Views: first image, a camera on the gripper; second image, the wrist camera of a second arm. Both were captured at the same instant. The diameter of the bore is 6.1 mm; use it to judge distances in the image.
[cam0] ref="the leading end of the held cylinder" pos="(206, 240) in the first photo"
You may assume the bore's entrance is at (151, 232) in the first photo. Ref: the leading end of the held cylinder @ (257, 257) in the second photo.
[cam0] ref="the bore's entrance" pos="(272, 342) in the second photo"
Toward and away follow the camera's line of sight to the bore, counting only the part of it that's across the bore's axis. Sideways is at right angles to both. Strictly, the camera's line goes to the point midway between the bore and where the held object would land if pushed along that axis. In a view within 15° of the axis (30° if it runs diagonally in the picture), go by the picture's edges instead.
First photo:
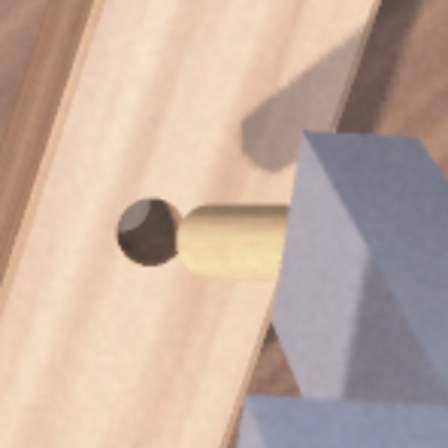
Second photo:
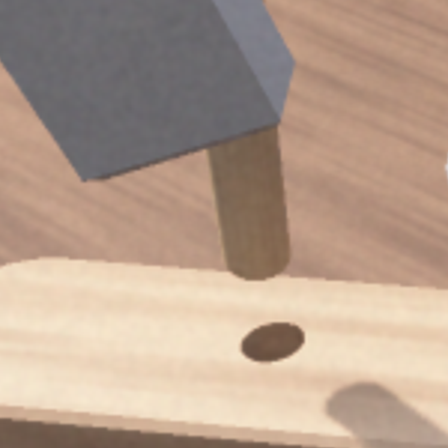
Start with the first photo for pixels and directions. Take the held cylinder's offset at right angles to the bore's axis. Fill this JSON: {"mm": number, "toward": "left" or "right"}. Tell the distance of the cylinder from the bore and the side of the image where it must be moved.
{"mm": 2.6, "toward": "left"}

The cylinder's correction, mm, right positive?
-2.6 mm

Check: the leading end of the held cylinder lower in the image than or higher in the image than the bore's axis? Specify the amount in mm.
1.1 mm higher

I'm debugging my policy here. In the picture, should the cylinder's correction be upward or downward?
Downward

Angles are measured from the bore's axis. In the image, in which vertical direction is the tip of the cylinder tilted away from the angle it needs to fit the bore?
Down

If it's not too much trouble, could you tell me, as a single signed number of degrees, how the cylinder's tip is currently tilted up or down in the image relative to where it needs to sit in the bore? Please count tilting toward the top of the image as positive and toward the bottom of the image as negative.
-8°
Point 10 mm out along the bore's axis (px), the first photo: (170, 250)
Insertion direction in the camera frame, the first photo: [0.00, -0.13, 0.99]
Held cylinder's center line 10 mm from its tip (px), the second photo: (247, 186)
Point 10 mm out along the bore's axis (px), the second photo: (251, 258)
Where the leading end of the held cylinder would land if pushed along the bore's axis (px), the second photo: (283, 358)
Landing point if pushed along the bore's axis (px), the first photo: (181, 219)

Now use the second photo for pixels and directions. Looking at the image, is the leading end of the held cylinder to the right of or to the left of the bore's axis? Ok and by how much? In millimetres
0.5 mm right
